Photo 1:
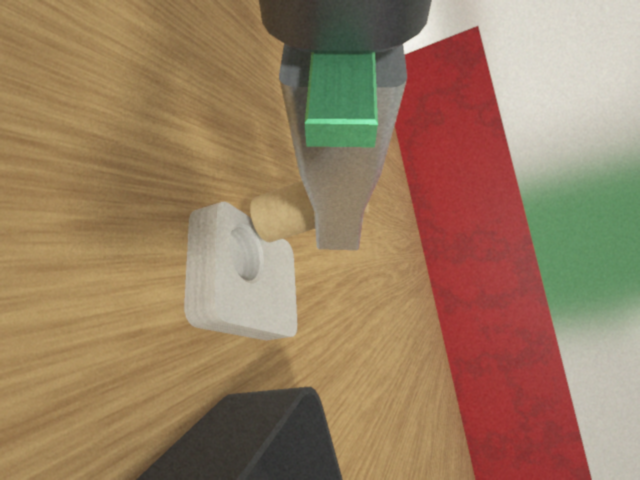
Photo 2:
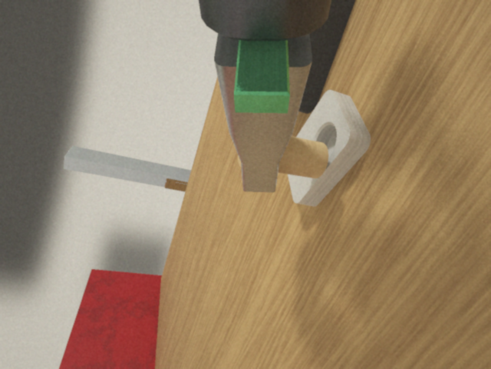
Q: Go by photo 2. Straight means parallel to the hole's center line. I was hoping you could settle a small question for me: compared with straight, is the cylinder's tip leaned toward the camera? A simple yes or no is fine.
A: No
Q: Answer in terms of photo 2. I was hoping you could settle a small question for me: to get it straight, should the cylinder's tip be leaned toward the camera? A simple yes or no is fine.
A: Yes
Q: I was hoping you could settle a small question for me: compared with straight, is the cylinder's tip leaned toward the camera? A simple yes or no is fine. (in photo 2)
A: No
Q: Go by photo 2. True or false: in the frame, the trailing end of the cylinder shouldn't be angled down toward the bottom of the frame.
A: True
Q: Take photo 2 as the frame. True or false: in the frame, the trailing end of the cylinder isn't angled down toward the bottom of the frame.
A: False
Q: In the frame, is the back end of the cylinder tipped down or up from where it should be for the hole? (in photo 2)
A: down
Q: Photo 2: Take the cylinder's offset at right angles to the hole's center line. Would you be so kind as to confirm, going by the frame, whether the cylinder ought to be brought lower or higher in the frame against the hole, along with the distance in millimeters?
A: Higher, 12 mm
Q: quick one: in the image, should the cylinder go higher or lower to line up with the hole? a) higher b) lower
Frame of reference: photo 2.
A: a
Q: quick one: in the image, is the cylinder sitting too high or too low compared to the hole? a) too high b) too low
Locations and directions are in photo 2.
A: b
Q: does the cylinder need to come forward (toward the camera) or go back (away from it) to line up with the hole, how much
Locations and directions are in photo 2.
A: back, 11 mm
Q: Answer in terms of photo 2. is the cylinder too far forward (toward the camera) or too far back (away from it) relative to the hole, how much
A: too far forward, 11 mm
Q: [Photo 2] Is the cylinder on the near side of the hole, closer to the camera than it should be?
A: Yes
